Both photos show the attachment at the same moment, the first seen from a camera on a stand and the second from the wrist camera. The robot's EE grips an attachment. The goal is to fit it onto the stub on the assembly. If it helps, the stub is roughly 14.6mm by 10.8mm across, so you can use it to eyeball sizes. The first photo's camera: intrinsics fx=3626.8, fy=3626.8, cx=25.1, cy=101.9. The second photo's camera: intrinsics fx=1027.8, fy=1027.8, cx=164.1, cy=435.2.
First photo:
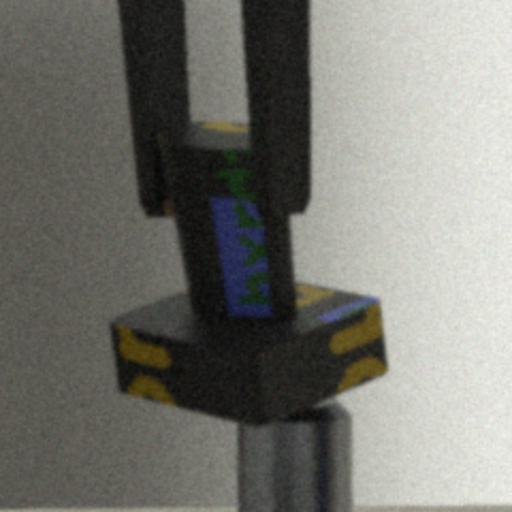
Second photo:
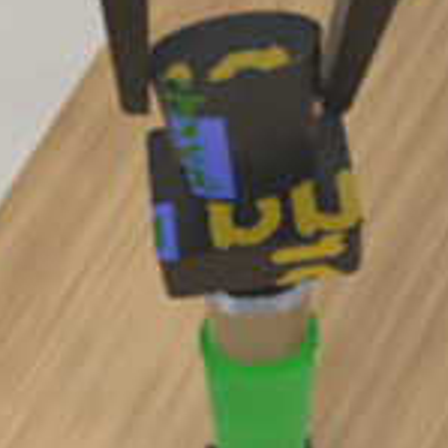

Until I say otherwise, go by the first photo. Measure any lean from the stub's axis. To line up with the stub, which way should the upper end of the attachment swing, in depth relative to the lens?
Away from the lens
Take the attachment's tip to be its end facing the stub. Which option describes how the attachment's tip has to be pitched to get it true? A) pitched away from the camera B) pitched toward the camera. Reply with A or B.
B
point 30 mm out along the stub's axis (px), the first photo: (289, 137)
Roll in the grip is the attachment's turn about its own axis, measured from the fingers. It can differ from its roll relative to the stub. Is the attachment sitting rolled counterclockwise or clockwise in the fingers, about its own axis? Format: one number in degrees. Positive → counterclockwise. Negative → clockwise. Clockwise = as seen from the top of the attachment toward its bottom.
4
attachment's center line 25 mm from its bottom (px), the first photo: (225, 171)
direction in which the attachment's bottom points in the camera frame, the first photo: [0.14, 0.96, 0.24]
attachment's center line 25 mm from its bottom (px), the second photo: (236, 75)
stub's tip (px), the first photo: (293, 398)
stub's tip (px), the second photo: (256, 271)
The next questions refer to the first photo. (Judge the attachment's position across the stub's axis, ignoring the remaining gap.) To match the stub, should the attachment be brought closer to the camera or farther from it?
Farther
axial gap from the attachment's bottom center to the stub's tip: 3 mm
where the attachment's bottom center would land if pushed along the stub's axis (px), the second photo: (255, 230)
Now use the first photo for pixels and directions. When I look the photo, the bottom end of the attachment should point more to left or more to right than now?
left
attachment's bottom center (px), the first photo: (252, 382)
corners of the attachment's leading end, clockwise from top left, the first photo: (113, 393), (246, 338), (395, 372), (259, 430)
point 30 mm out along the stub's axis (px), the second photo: (253, 143)
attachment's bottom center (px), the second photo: (255, 221)
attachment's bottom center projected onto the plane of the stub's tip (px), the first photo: (253, 404)
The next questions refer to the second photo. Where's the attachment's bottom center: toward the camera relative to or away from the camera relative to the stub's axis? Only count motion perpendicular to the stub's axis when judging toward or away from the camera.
away
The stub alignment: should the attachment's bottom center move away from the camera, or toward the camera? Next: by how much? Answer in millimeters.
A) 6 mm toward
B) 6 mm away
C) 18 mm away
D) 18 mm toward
A
